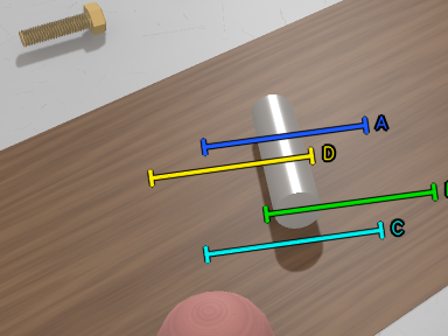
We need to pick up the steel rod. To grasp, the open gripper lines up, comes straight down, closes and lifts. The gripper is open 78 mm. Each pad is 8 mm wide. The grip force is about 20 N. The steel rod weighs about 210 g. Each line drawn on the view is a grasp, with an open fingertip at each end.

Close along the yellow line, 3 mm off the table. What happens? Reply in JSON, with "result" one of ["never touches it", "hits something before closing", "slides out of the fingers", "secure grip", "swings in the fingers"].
{"result": "secure grip"}
